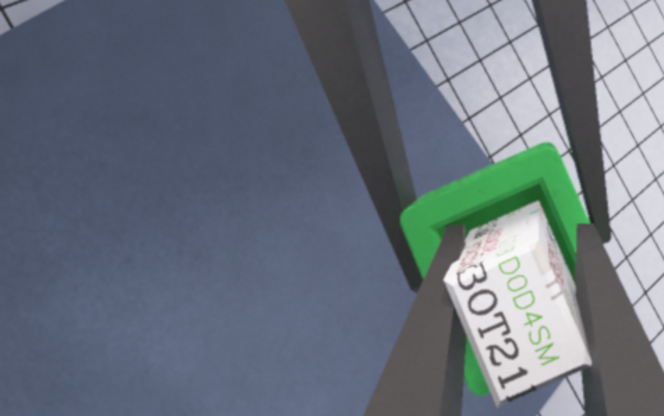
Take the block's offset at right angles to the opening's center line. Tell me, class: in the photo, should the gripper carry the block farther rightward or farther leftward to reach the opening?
It should carry it farther leftward.
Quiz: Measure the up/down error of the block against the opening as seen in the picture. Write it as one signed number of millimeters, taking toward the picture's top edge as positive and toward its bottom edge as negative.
+2 mm
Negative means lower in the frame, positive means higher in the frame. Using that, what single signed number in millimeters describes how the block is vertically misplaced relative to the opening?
+2 mm
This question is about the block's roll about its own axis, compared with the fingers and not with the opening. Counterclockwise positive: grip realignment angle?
-23°
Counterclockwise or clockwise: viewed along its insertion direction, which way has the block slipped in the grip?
It has slipped counterclockwise in the grip.
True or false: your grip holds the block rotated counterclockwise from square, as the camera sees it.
True
